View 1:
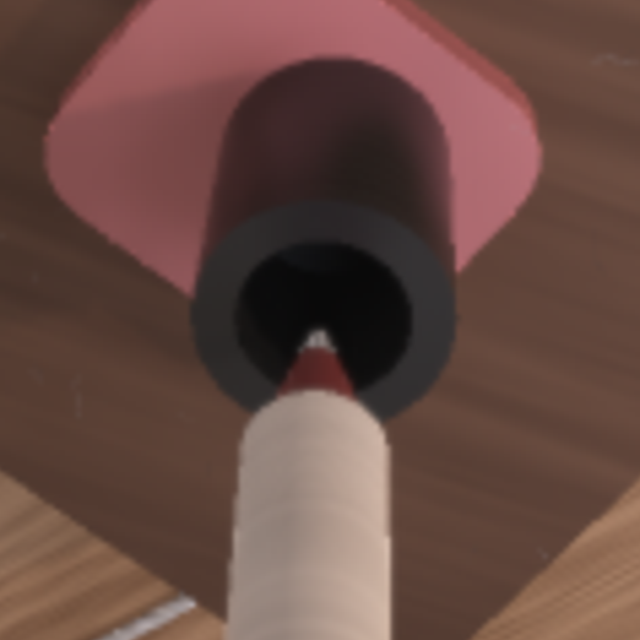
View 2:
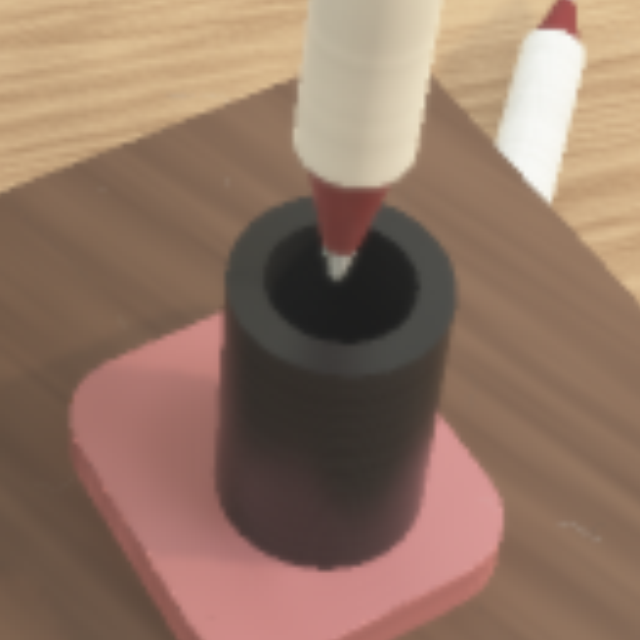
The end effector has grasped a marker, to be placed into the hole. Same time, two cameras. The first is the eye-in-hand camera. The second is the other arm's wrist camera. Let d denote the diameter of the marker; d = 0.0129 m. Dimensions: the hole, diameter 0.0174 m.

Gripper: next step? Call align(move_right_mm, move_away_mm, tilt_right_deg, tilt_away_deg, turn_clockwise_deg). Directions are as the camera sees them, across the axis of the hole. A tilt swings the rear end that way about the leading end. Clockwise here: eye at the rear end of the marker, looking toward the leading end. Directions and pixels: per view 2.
align(0.6, 0.7, -1, 0, 0)
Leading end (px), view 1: (318, 336)
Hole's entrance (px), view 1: (323, 320)
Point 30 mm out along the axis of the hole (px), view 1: (311, 488)
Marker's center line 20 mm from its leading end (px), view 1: (314, 446)
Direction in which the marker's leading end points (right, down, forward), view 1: [0.00, -0.36, 0.93]
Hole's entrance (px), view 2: (341, 281)
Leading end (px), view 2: (336, 274)
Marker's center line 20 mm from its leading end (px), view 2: (353, 149)
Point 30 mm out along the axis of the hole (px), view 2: (363, 88)
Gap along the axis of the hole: 2 mm
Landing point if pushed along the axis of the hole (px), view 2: (334, 285)
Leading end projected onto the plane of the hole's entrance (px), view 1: (318, 327)
